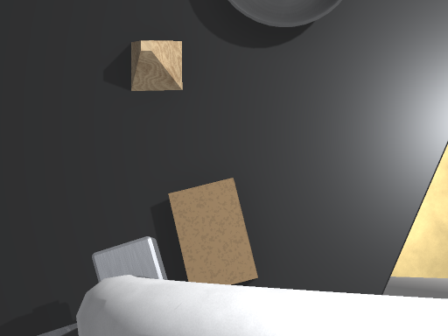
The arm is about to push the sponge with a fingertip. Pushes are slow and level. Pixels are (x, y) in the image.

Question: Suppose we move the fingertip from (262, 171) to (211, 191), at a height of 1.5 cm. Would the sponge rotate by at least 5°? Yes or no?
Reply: Yes
